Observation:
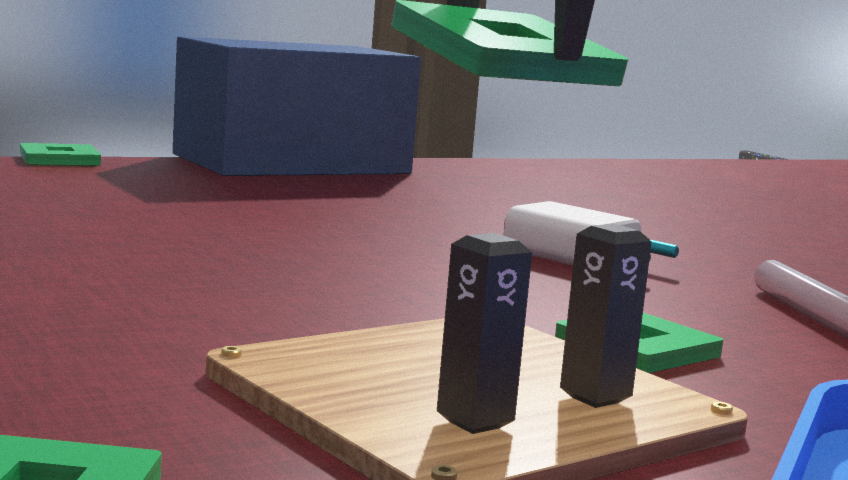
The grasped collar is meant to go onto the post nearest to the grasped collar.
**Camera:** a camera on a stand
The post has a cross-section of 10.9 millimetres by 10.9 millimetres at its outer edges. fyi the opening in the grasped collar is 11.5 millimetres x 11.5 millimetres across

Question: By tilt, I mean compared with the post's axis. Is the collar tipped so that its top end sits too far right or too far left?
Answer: right

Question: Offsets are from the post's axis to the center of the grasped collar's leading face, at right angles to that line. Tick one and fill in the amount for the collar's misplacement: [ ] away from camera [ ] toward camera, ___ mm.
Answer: Toward camera, 3.5 mm

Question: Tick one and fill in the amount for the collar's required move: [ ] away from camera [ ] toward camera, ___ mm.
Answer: Away from camera, 3.5 mm

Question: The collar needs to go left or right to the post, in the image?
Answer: Right

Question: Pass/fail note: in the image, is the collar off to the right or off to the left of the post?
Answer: Off to the left

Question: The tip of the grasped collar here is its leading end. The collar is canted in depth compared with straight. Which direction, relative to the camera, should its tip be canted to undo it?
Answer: Toward the camera
